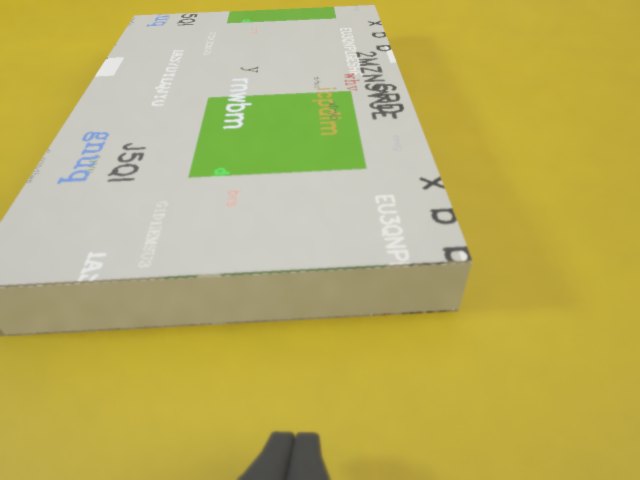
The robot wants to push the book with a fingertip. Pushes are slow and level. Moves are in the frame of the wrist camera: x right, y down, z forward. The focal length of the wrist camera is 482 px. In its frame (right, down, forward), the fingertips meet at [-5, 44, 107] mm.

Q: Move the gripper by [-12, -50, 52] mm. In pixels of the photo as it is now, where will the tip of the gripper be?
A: [266, 223]

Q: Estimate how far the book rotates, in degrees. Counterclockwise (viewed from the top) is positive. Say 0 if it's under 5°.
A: 0

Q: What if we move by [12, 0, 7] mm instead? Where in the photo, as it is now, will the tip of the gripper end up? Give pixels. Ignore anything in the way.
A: [345, 426]

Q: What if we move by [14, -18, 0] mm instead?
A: [357, 355]

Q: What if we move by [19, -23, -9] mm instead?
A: [384, 345]
